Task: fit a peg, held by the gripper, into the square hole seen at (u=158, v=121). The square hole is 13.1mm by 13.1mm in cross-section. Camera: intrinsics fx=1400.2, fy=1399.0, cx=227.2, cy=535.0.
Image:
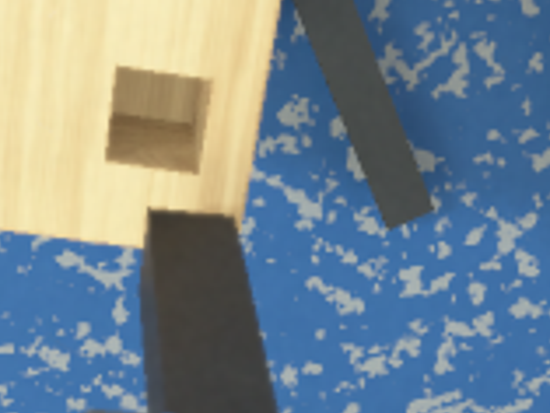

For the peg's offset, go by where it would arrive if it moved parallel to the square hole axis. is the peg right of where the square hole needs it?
yes
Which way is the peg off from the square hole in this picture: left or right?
right
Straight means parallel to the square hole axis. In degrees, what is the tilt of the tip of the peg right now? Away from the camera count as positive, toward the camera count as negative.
-2°
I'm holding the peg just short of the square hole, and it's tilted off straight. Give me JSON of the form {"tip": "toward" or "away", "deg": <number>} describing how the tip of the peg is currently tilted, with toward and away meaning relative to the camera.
{"tip": "toward", "deg": 2}
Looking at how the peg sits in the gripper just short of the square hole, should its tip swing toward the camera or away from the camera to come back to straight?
Its tip should swing 2° away from the camera.
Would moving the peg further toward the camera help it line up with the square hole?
Yes
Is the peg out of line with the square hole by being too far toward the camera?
No
